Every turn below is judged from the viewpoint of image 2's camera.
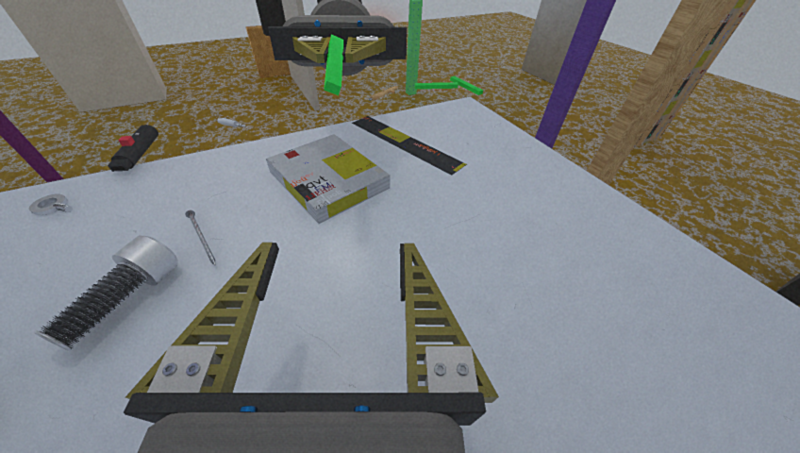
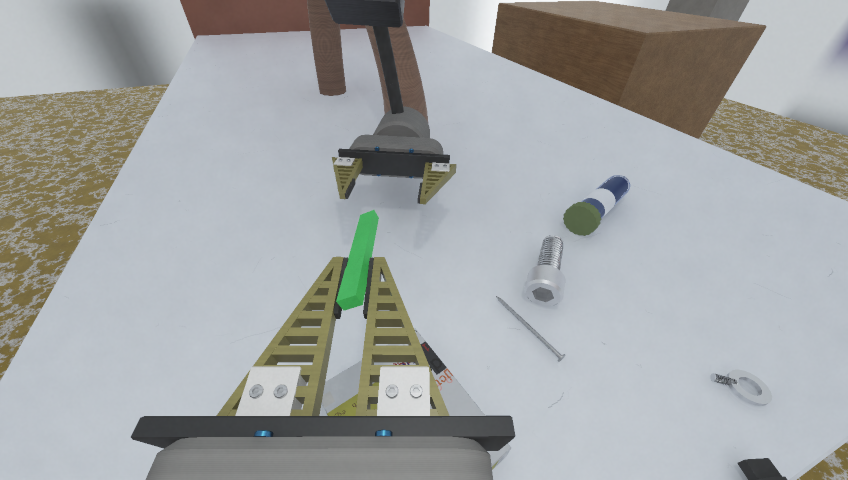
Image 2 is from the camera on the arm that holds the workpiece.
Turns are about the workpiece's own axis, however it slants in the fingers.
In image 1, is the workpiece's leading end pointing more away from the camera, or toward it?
Toward
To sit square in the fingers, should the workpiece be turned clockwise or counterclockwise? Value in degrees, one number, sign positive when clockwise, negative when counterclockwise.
23
